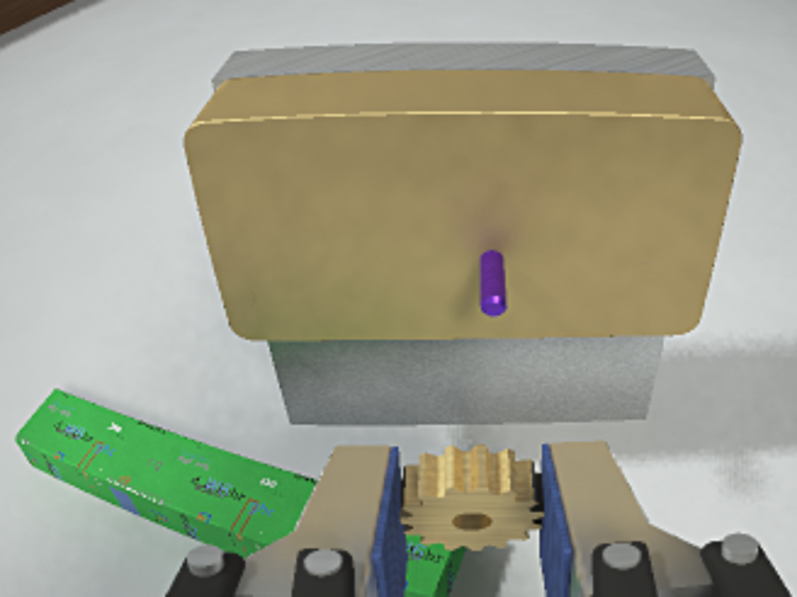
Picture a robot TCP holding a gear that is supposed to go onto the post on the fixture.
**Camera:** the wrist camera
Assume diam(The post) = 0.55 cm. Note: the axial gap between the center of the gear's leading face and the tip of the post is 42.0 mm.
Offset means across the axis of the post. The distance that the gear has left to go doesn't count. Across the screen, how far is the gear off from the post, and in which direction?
5.3 mm to the left

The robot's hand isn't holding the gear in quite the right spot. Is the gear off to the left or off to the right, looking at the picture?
It's off to the left.
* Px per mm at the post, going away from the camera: 3.7
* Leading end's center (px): (470, 482)

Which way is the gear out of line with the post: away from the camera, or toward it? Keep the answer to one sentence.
It is out of line away from the camera.
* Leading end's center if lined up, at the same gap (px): (502, 474)

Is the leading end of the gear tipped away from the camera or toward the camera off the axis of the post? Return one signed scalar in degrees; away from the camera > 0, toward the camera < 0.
-6.7

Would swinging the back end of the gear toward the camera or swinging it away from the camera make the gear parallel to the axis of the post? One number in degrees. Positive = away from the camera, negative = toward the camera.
-6.7
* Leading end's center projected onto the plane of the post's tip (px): (468, 317)
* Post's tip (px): (494, 309)
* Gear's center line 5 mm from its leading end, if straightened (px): (471, 506)
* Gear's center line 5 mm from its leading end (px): (471, 508)

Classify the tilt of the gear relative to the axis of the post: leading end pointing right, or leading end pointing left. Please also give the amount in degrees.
Left, 0.1°
